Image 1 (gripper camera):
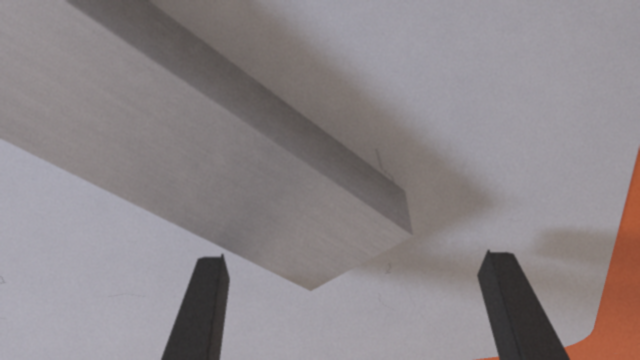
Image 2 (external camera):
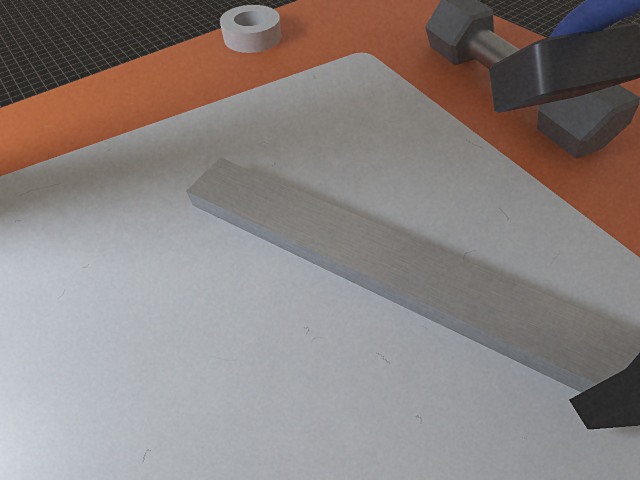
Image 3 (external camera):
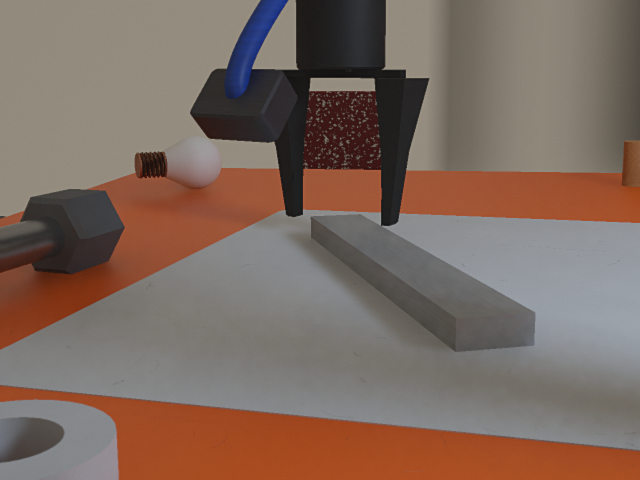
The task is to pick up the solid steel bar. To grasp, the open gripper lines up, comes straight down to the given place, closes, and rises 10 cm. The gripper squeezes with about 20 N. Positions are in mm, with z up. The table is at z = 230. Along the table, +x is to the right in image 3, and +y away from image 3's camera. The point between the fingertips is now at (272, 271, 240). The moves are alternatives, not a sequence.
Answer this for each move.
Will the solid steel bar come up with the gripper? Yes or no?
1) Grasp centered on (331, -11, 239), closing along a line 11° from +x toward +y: No
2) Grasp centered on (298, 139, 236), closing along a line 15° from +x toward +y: Yes
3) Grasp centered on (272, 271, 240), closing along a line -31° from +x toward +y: No
